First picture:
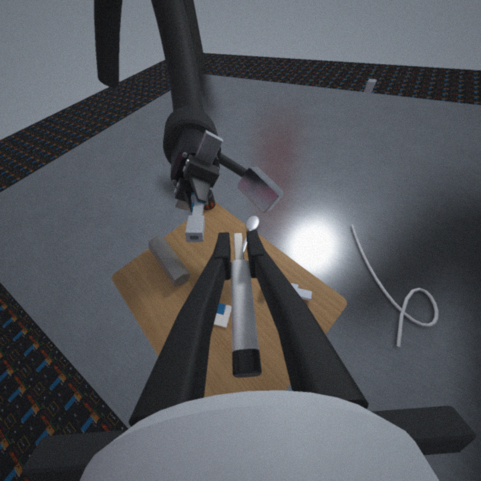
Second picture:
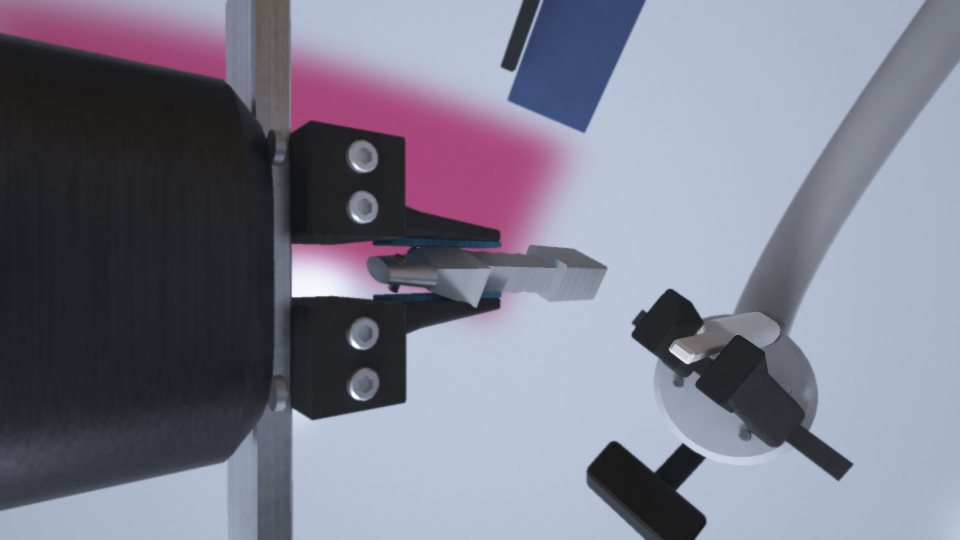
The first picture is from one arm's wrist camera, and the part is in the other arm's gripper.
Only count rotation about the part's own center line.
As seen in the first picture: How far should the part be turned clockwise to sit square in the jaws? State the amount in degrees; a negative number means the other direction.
+26
